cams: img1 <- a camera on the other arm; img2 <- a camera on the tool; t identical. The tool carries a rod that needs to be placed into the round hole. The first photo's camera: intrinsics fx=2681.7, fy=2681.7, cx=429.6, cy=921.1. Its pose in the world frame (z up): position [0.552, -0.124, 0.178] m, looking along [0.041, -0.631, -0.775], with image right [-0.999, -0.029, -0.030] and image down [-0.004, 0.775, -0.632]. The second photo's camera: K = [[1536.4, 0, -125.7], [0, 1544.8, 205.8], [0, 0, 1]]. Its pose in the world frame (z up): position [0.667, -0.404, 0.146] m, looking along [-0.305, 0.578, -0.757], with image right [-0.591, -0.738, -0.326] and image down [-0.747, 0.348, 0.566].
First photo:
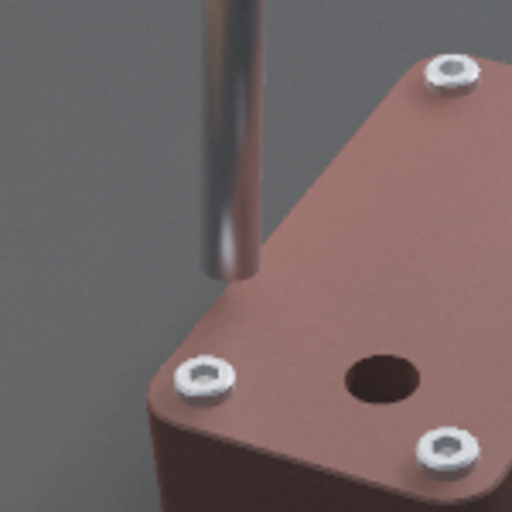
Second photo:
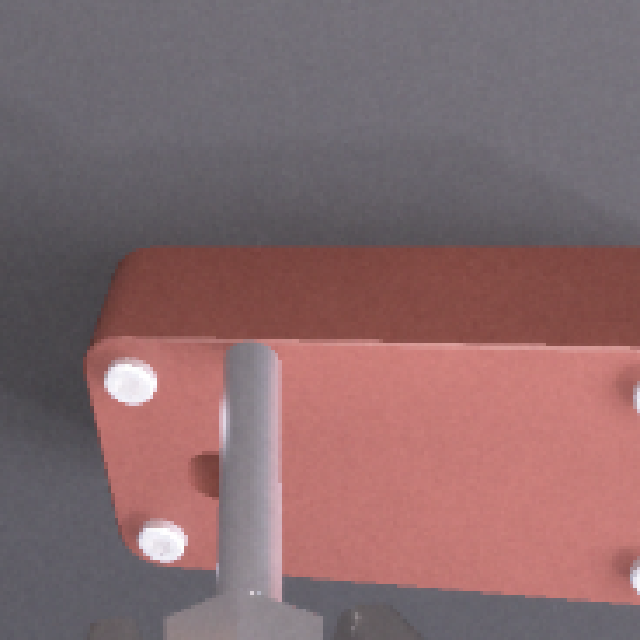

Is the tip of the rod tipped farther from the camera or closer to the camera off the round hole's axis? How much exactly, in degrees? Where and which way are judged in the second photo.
0 deg
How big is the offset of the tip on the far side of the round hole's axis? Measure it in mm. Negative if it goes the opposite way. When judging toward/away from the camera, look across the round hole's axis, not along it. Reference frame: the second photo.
-20.3
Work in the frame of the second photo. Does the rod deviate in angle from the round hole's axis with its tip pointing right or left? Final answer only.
left
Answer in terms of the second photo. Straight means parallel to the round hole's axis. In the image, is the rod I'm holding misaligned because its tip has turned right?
No
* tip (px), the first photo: (229, 265)
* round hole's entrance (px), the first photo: (382, 379)
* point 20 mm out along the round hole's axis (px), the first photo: (372, 198)
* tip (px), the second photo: (250, 362)
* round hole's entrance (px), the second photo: (216, 476)
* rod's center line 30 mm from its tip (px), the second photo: (248, 586)
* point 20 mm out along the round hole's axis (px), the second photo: (186, 609)
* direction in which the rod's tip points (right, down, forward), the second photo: [0.20, -0.59, 0.78]
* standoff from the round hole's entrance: 2.6 mm
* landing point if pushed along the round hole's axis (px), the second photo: (254, 346)
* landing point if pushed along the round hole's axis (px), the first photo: (232, 287)
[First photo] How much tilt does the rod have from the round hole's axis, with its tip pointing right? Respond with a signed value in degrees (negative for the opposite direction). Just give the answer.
-6
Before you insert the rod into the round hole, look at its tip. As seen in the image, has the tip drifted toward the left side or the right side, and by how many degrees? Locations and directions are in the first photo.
The left side, 6 degrees
